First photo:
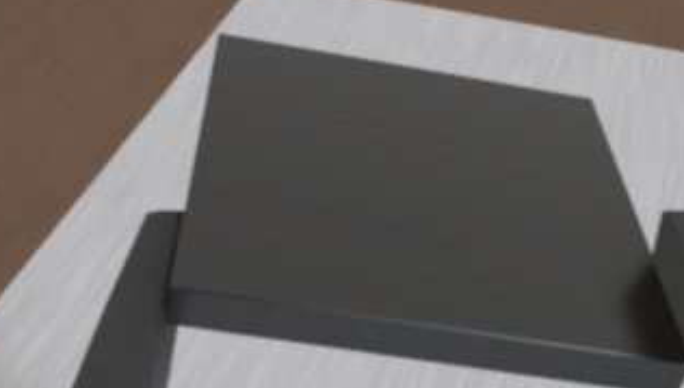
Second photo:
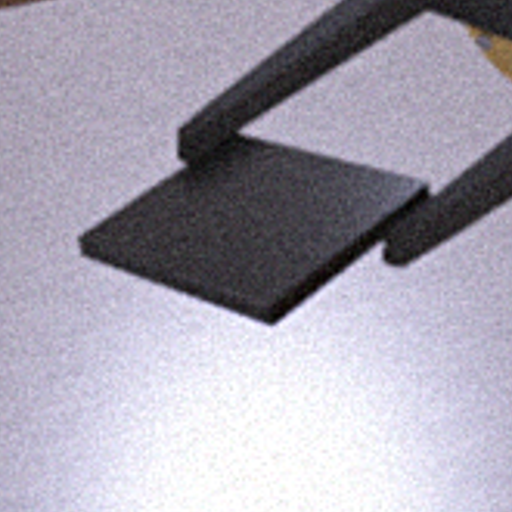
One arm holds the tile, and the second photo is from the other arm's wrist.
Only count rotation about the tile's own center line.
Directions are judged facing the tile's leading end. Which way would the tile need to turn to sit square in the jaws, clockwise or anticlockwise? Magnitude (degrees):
clockwise, 11 deg

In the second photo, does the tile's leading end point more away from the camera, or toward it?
toward

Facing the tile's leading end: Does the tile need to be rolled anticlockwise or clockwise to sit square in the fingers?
clockwise
